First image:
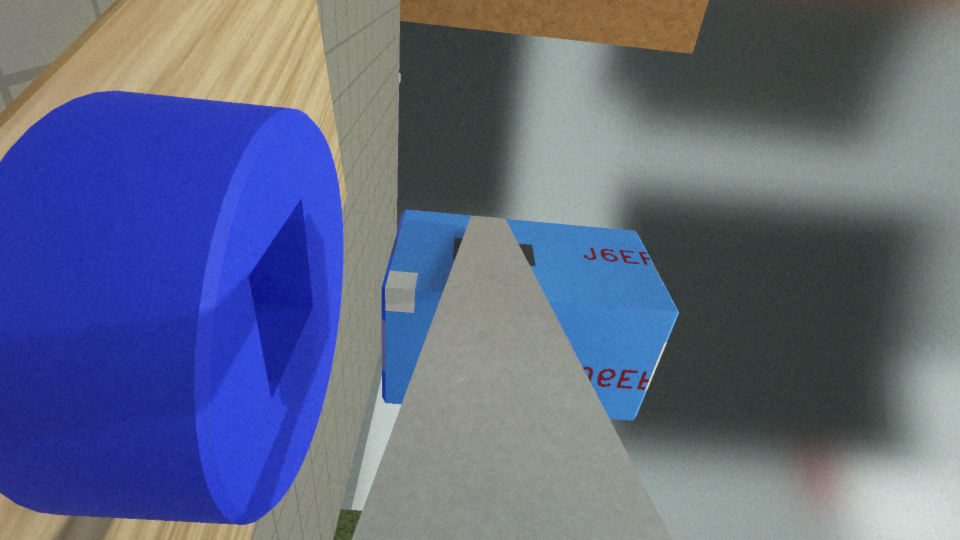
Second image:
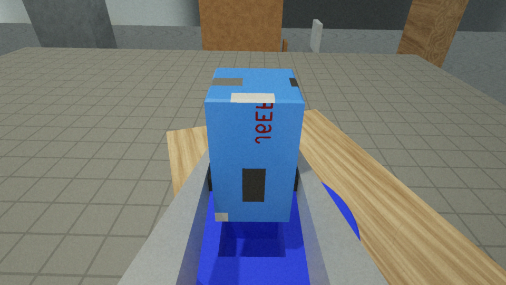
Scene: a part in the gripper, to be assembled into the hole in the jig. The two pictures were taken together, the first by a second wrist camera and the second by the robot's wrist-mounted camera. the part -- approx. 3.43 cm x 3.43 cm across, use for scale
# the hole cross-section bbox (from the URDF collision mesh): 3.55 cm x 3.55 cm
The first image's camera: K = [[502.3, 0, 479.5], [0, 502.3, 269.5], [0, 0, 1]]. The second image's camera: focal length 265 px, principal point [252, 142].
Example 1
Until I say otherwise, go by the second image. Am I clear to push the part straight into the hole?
Yes. It's lined up and straight, so slide it straight in.
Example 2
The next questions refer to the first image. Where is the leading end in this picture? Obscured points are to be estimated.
[392, 302]
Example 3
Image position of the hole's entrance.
[287, 294]
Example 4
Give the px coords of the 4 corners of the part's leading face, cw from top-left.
[401, 213], [399, 312], [382, 397], [381, 287]
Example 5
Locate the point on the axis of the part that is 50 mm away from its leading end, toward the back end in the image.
[590, 318]
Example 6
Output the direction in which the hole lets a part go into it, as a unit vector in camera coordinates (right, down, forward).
[-0.99, -0.08, -0.06]
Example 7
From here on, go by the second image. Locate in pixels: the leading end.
[252, 196]
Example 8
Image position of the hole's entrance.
[252, 228]
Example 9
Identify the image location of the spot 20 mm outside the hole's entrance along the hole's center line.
[252, 204]
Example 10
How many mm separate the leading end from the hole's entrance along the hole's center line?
26 mm
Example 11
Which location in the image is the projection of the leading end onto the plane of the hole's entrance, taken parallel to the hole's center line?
[251, 228]
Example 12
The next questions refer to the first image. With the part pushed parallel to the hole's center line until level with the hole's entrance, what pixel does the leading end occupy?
[287, 293]
